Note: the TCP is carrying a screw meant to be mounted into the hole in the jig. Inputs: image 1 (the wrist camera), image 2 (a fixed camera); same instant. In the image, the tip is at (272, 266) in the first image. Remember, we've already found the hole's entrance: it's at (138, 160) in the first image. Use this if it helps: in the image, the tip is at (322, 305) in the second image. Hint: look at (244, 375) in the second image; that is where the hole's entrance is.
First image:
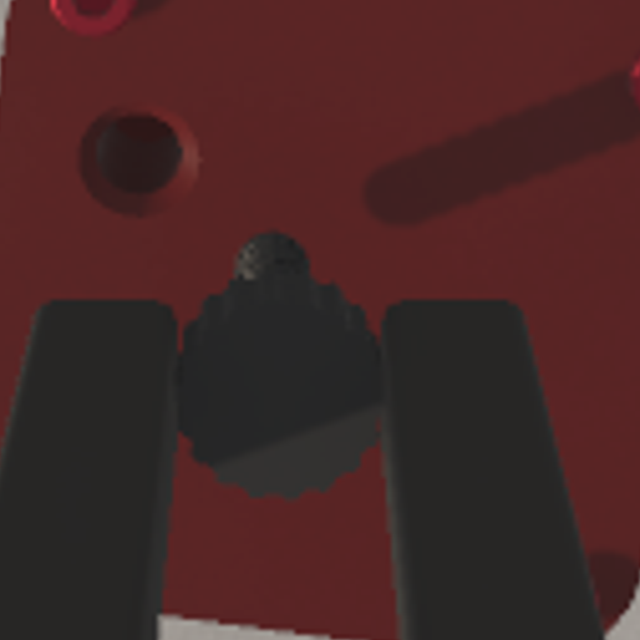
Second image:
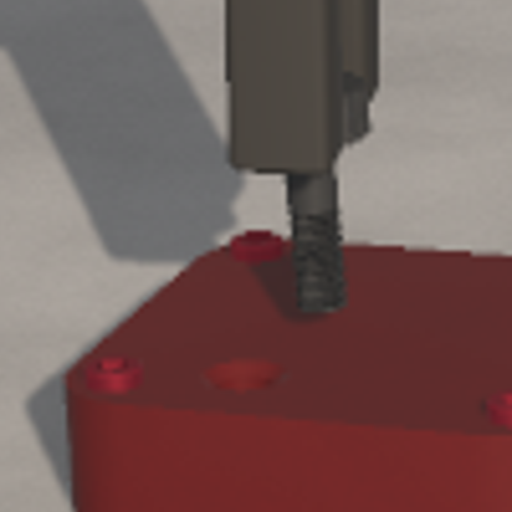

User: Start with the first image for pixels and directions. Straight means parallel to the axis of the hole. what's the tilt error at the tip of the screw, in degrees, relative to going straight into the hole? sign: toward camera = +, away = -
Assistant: -3°

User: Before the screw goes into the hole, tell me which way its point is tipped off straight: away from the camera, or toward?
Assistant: Away

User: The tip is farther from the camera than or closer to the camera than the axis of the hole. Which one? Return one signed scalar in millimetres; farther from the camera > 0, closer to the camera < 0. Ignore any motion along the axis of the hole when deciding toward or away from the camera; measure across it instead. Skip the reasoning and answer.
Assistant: 5.3

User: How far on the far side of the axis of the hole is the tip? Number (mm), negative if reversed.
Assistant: 5.3

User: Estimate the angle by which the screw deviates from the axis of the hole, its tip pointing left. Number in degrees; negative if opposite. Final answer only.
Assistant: 1

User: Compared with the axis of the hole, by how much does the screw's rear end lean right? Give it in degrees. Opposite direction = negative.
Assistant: 1
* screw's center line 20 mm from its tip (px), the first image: (280, 388)
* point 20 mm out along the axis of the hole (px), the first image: (119, 280)
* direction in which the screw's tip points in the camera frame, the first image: [-0.03, -0.19, 0.98]
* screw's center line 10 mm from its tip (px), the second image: (313, 205)
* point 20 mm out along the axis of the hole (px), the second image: (234, 172)
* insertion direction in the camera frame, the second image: [0.00, 0.93, 0.36]
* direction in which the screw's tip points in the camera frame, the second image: [0.04, 0.94, 0.34]
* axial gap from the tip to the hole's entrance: 4.0 mm
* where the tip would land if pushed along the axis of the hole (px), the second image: (324, 345)
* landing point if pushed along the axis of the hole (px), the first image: (271, 242)

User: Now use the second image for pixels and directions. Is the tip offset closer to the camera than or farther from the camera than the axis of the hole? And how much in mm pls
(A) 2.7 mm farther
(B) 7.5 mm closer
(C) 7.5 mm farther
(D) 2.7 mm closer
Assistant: C

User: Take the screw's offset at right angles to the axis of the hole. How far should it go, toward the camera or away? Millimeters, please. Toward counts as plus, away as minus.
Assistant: +7.5 mm

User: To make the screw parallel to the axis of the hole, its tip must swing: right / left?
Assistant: left
